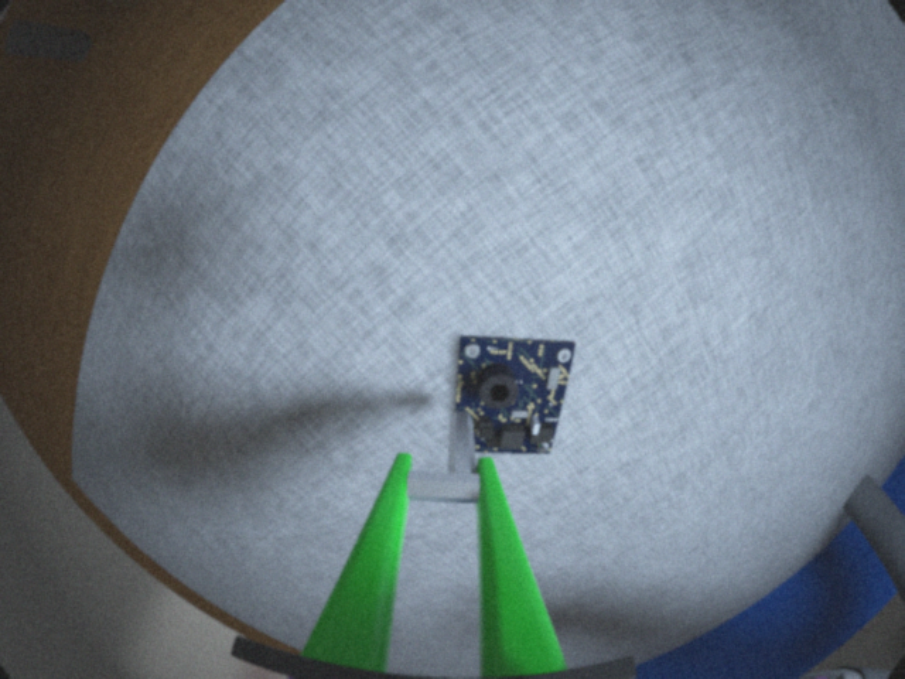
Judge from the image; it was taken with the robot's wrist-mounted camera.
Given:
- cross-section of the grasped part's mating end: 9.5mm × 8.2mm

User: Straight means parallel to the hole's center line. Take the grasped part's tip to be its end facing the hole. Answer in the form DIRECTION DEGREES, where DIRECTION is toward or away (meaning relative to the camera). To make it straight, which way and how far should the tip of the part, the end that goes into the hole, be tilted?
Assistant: toward 9
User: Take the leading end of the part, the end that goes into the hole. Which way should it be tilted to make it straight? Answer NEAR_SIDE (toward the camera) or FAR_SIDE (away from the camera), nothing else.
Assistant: NEAR_SIDE
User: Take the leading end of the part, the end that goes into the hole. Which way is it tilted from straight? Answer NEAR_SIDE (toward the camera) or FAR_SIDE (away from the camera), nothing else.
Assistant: FAR_SIDE
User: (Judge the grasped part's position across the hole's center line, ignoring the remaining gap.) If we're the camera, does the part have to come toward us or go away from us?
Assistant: toward us
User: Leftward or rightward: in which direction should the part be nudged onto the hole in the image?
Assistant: Rightward
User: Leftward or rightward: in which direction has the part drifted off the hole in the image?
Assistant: Leftward
